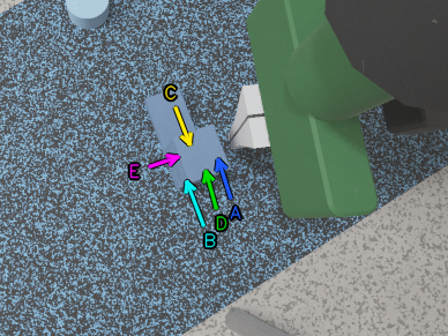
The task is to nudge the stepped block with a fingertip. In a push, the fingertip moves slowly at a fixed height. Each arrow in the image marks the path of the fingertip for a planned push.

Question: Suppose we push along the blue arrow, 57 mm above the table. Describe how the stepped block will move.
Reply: It slides, and turns counterclockwise by about 10° (seen from above).

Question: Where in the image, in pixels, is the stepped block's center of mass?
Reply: (188, 151)

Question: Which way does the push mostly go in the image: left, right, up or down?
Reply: up
